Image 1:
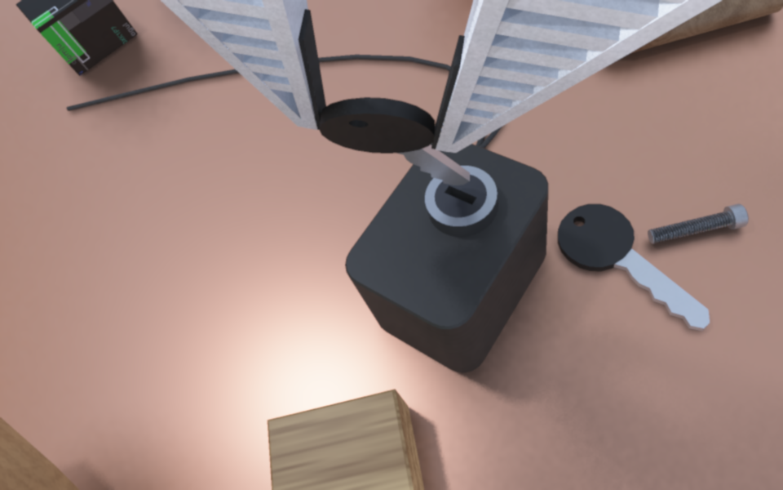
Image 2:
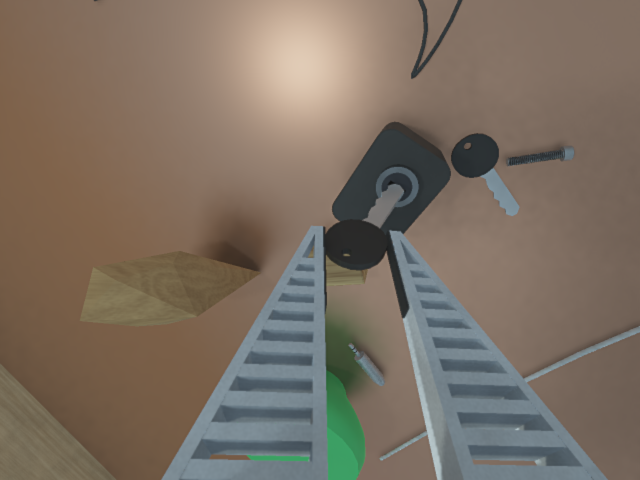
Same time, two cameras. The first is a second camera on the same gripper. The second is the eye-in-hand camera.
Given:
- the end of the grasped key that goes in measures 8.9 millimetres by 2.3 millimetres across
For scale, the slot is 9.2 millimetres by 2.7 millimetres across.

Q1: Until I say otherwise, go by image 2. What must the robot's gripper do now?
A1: Swing the grasped key's rear end 16.6° right and 18.0° to the near side, pivoting on its tip. Turn it 23.4° clockwise, as seen from its rear end. Move the grasped key 1.7 mm to the far side. Then guide it straight in.
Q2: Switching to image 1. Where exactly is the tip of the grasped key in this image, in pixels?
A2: (459, 181)
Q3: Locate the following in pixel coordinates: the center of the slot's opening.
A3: (460, 195)
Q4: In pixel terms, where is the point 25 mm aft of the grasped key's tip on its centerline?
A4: (417, 154)
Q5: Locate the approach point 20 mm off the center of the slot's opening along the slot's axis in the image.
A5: (451, 152)
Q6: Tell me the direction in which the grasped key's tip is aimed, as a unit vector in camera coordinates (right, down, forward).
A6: [0.50, 0.17, 0.85]
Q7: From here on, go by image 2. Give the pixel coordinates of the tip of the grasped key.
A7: (396, 186)
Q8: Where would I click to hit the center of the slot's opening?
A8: (396, 187)
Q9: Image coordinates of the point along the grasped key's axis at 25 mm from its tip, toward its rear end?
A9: (375, 216)
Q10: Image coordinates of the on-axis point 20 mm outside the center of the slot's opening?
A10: (394, 200)
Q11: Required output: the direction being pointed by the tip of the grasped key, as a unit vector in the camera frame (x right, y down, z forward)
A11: [0.52, -0.61, 0.59]
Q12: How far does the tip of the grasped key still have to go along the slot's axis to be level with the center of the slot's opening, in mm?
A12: 4.4 mm
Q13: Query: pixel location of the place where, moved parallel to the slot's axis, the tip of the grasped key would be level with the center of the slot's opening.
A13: (397, 184)
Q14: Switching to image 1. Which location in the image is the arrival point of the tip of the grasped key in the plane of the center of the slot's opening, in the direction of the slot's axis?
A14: (460, 190)
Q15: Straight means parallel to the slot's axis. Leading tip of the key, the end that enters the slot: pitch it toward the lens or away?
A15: Toward the lens
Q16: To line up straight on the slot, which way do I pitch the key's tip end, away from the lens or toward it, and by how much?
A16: Toward the lens, 14.4°
